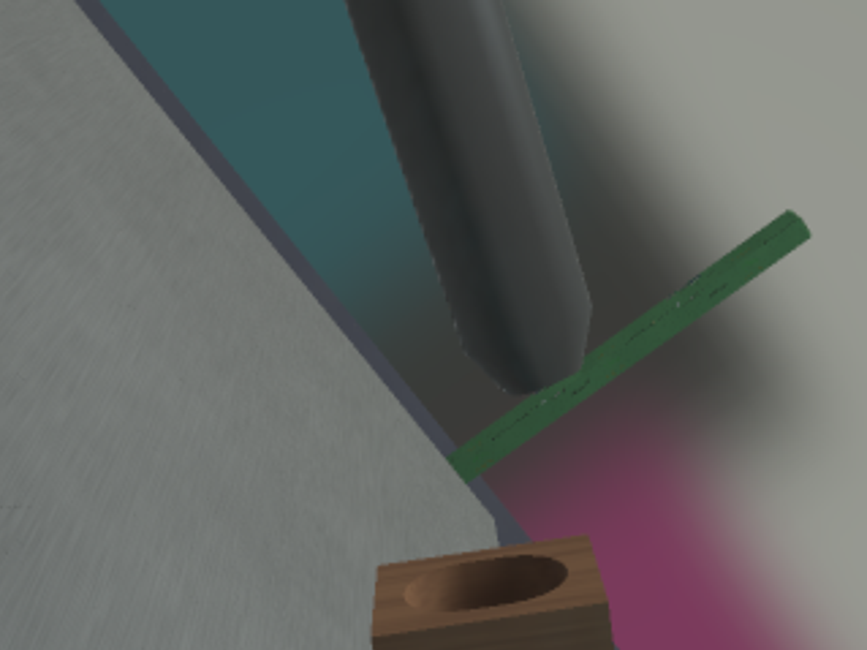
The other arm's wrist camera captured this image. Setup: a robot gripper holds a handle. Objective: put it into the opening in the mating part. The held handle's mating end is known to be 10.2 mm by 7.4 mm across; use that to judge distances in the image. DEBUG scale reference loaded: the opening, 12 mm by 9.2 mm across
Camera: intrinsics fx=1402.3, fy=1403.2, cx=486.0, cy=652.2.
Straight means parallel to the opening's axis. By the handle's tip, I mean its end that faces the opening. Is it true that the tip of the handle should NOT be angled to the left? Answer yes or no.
no

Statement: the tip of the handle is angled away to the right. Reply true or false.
true

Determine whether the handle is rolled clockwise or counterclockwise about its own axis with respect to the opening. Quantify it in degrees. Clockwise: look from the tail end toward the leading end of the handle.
20° counterclockwise

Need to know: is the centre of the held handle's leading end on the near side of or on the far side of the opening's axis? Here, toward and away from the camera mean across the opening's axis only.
far side

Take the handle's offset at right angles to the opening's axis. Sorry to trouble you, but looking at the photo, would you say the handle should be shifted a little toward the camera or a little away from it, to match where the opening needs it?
toward

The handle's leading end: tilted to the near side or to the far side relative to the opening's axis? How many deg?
1° to the far side

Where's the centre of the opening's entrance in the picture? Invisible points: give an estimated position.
(485, 582)

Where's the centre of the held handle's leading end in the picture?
(543, 379)

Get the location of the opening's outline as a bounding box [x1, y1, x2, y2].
[404, 555, 567, 611]

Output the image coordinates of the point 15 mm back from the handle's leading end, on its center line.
(480, 181)

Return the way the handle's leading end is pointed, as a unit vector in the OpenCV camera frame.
[0.31, 0.85, 0.41]

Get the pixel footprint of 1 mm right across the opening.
13.9

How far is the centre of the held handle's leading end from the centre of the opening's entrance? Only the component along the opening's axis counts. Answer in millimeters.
11 mm

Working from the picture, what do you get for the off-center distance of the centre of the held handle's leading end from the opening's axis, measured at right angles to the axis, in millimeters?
13

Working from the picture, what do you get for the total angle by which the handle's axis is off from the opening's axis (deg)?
10
